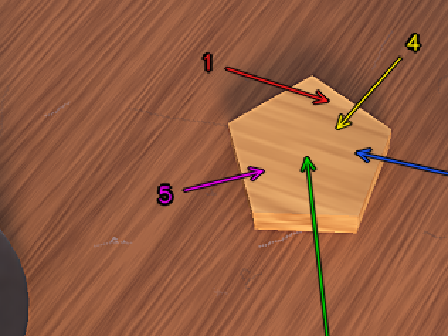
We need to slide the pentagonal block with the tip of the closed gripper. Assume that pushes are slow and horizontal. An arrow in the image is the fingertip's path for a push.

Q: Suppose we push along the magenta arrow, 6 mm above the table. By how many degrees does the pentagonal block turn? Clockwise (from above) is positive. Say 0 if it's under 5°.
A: 0
